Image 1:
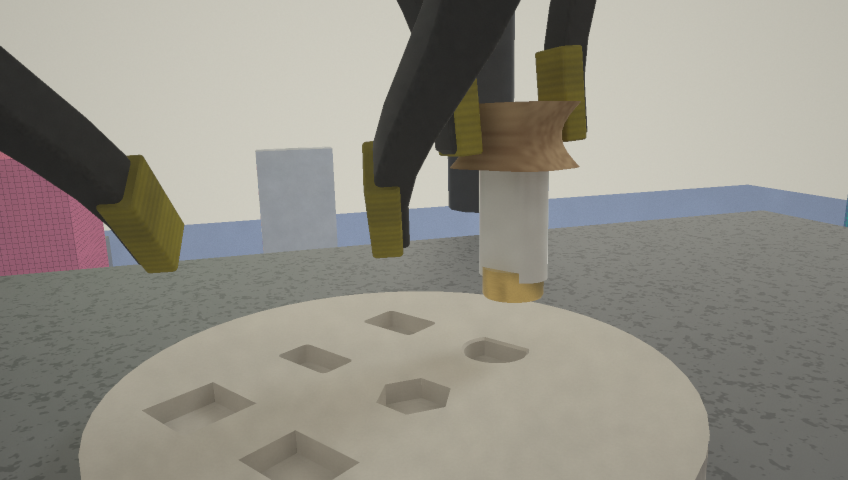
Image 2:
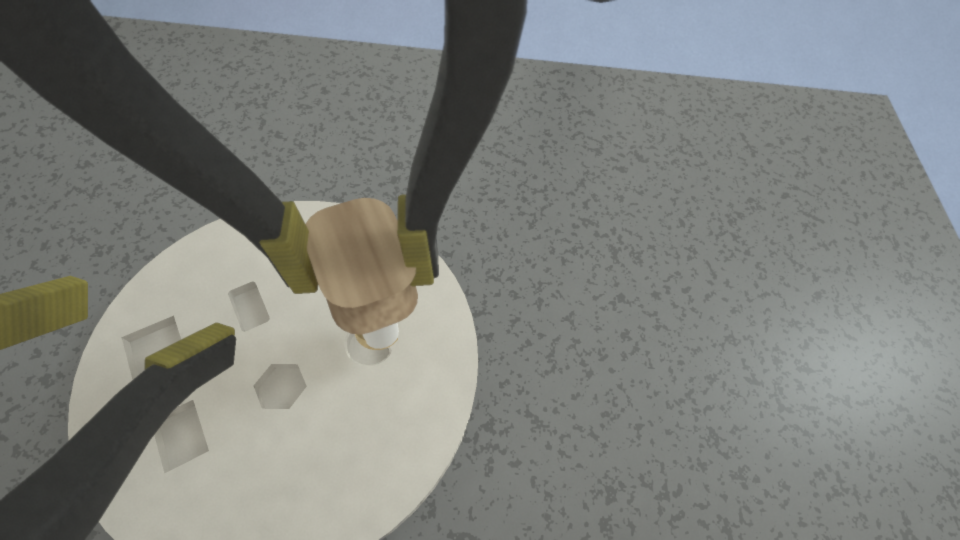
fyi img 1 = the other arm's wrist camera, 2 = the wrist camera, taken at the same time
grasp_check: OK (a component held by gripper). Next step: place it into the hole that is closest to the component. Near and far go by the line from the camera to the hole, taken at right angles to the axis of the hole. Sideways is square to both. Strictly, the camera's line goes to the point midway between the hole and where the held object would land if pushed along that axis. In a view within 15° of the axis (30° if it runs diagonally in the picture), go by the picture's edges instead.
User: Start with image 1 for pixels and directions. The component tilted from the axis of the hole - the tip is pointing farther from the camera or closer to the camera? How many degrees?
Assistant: closer, 2.0°
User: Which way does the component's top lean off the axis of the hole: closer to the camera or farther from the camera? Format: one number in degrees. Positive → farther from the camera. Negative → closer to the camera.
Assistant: 2.0
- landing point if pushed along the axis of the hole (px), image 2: (383, 343)
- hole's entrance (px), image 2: (369, 342)
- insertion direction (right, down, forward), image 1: [0.02, 0.98, 0.22]
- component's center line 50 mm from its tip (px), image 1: (513, 130)
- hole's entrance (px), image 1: (495, 349)
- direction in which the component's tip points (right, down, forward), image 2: [-0.08, 0.51, 0.86]
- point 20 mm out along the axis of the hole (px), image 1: (495, 288)
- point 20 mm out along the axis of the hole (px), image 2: (363, 324)
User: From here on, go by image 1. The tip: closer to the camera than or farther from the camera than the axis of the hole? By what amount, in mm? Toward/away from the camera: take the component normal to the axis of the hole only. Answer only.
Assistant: farther, 2.1 mm
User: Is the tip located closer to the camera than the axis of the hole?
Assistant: no
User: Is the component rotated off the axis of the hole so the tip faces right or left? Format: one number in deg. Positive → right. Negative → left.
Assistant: 0.5
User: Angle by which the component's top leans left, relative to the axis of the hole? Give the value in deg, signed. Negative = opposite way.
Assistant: 0.5
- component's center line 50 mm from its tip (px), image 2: (362, 262)
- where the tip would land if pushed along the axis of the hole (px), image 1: (512, 347)
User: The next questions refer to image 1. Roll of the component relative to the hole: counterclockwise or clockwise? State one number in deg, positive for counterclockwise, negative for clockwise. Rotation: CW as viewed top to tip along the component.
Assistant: -5.5
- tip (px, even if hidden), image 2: (378, 328)
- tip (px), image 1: (512, 294)
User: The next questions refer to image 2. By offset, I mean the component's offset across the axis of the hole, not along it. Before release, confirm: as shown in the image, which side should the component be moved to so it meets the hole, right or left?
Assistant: Left
